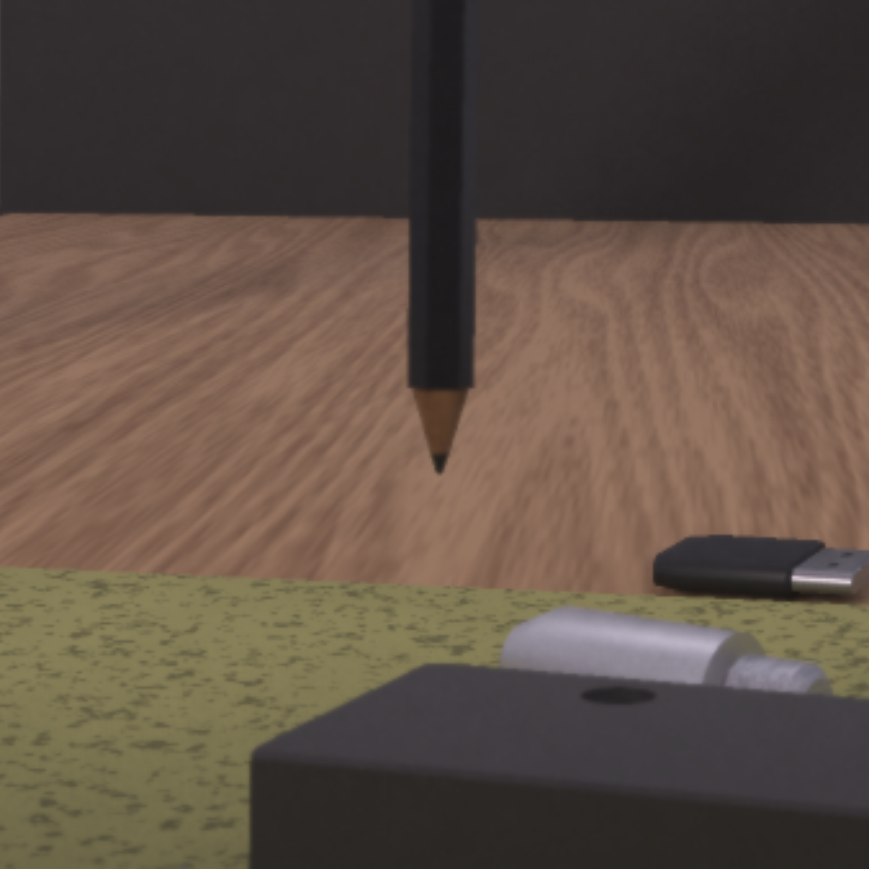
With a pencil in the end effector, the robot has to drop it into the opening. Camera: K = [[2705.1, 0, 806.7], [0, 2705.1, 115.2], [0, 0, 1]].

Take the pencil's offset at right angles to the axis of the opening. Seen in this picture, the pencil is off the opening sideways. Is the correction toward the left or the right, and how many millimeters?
Toward the right, 20.8 mm
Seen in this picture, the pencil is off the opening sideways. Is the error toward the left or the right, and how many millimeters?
Toward the left, 20.8 mm
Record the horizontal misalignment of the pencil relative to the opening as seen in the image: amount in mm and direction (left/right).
20.8 mm left
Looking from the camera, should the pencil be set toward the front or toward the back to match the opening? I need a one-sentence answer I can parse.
It should be set toward the back.
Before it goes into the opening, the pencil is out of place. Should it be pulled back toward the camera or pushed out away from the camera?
Pushed out
